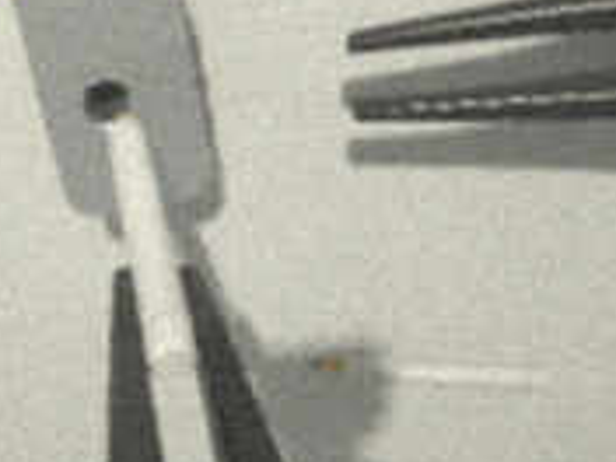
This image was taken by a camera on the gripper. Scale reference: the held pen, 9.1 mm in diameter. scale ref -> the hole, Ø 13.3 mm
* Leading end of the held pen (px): (121, 113)
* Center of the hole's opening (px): (108, 104)
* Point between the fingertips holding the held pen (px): (154, 278)
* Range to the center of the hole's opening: 23.0 cm
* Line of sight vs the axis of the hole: 27 deg
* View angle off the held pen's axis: 28 deg
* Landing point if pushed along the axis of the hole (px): (120, 104)
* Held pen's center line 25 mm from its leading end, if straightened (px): (128, 162)
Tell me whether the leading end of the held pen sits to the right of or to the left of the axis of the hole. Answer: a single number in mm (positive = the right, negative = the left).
3.1
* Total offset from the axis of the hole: 3.1 mm
